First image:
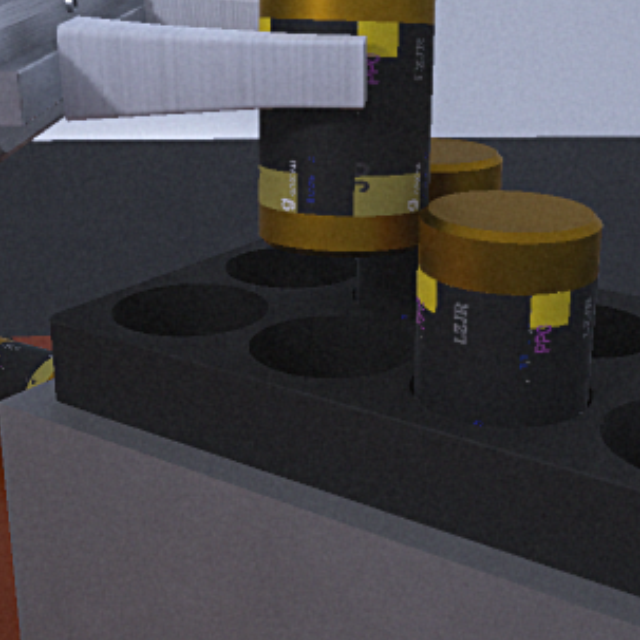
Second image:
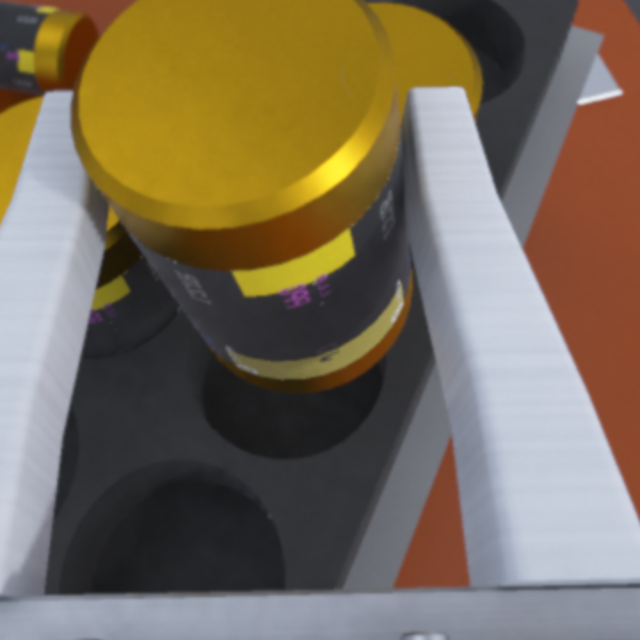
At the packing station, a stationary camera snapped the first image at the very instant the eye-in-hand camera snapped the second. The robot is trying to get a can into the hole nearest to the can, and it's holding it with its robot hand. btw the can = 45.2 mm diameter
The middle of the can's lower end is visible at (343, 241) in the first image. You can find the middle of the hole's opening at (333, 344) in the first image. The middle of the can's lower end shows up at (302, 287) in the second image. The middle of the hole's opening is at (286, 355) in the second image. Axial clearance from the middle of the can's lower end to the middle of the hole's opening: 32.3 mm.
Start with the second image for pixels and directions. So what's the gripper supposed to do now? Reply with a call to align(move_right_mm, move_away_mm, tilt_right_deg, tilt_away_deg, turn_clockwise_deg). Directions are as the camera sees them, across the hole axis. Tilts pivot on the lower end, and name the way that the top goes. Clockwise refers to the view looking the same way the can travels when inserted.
align(-6.2, -2.4, 5, -1, 0)
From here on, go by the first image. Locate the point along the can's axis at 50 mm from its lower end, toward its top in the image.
(346, 53)
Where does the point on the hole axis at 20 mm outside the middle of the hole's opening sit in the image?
(333, 278)
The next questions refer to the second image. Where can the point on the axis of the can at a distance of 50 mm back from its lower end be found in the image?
(257, 160)
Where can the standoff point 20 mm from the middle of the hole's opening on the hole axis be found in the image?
(279, 324)
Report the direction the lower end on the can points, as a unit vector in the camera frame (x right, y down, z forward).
[0.16, 0.55, 0.82]
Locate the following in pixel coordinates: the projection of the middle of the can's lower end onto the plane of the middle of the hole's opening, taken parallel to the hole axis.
(309, 341)
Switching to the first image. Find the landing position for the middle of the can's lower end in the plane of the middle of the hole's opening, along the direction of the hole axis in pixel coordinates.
(342, 352)
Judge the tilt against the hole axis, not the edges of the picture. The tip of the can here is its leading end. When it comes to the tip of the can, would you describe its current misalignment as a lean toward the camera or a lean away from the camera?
Toward
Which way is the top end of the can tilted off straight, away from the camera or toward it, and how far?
Away from the camera, 5 degrees
